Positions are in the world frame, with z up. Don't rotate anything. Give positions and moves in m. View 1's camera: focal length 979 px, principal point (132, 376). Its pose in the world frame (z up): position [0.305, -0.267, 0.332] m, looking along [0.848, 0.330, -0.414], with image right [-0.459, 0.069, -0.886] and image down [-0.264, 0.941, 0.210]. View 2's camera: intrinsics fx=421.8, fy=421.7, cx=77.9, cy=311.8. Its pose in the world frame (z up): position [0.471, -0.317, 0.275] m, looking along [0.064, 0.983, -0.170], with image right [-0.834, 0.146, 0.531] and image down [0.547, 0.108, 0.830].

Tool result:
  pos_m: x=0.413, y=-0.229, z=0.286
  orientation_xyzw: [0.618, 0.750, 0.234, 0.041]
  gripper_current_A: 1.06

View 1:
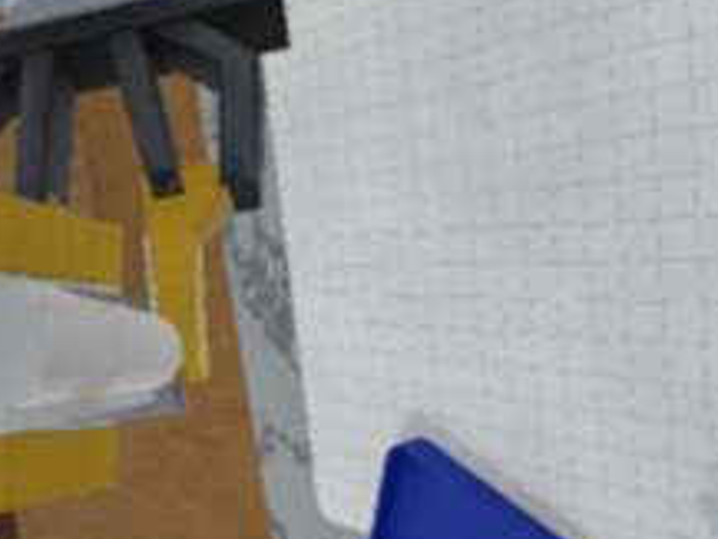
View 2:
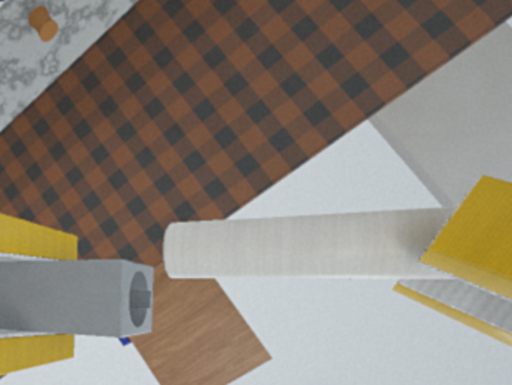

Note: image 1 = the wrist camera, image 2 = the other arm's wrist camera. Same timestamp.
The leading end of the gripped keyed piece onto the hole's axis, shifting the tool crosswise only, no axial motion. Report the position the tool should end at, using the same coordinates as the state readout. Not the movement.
x=0.420, y=-0.227, z=0.296

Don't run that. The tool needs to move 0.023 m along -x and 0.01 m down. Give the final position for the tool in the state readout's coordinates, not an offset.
x=0.390, y=-0.229, z=0.276

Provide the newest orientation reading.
[0.618, 0.750, 0.234, 0.041]
